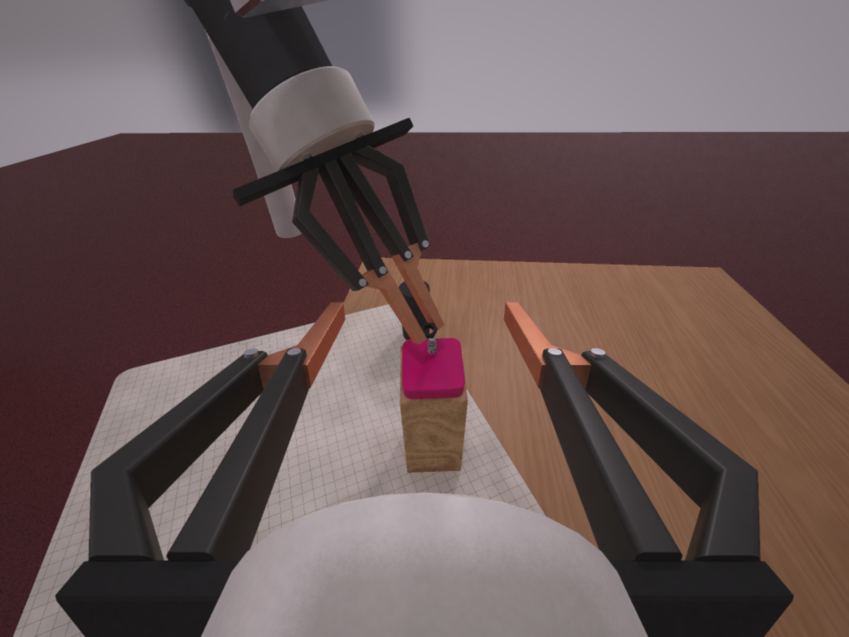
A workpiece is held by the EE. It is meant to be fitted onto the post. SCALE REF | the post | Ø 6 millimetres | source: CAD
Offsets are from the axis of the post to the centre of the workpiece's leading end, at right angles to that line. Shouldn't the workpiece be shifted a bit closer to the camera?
No

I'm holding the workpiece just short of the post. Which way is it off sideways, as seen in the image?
Left.

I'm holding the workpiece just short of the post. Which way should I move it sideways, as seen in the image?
Right.

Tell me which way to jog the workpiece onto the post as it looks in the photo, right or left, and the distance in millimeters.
Right, 2.4 millimeters
